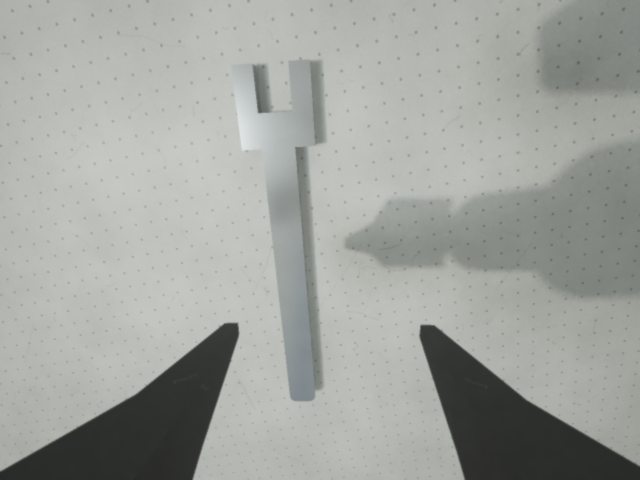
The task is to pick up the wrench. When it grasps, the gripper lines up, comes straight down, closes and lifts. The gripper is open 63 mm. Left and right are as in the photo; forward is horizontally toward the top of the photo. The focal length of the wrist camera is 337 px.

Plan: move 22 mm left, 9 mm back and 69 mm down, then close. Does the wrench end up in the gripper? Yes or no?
Yes

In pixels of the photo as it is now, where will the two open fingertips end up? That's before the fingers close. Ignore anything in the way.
[232, 268] and [346, 269]
